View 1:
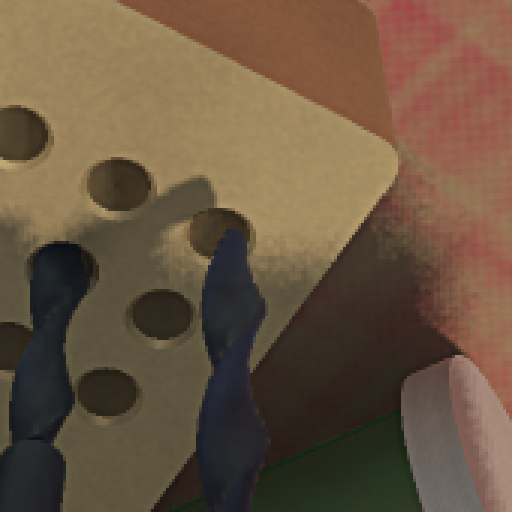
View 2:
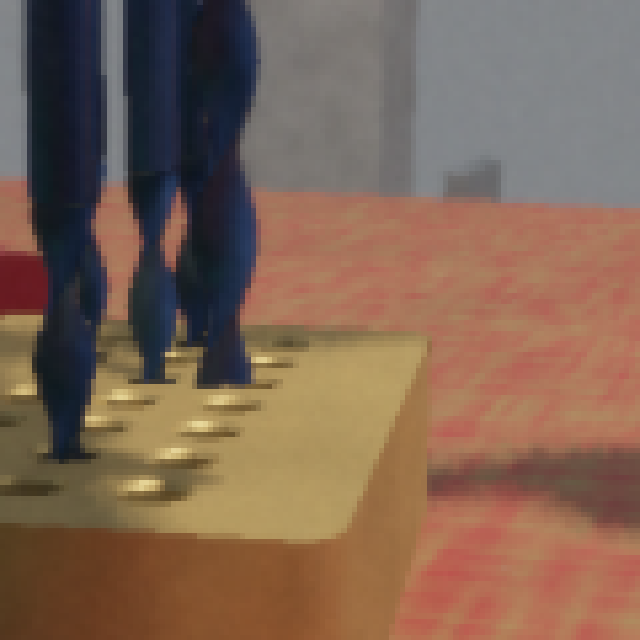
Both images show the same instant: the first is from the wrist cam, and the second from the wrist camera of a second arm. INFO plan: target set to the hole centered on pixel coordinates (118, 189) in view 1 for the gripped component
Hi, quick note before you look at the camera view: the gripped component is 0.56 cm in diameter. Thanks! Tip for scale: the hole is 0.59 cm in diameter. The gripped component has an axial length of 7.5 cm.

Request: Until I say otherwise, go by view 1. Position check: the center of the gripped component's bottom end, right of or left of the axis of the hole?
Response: right

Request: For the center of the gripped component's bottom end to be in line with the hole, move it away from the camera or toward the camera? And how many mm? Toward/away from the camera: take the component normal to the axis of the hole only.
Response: away, 0.9 mm

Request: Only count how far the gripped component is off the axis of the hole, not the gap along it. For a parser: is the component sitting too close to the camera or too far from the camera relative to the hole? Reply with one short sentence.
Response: It is too close to the camera.

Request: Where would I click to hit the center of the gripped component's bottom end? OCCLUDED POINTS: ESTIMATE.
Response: (234, 253)

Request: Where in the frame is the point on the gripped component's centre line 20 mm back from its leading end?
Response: (233, 432)

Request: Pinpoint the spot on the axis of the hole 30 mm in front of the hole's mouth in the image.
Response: (89, 442)

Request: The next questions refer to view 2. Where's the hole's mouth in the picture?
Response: (182, 458)

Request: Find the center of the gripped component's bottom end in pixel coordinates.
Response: (224, 384)

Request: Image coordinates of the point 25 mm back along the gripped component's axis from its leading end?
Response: (224, 77)

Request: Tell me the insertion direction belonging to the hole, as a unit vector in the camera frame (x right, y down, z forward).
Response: [-0.01, 0.97, 0.23]

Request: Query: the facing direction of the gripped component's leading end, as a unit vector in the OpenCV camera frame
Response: [-0.01, 0.97, 0.23]

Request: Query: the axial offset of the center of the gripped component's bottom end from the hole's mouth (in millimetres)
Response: 9.2 mm

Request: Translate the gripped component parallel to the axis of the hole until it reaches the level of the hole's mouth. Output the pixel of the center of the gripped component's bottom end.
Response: (223, 490)

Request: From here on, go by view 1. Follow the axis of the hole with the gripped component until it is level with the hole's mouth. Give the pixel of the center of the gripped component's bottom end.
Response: (234, 187)
